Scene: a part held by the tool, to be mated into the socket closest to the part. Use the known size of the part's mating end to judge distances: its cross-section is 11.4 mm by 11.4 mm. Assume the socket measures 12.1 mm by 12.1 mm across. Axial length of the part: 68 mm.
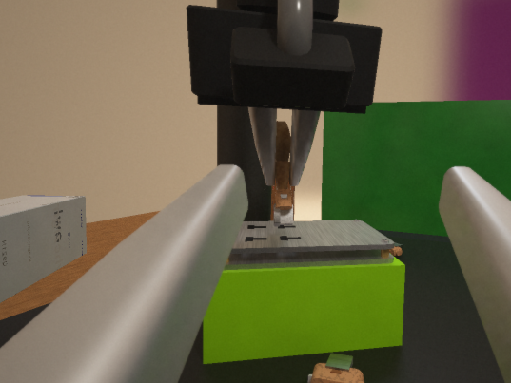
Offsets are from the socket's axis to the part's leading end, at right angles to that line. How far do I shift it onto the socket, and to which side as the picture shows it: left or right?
4 mm to the right
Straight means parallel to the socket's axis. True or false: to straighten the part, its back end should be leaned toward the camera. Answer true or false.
true
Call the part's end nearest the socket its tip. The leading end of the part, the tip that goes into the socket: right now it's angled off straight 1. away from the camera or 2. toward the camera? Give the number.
2
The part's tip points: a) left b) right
b
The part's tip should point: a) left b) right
a
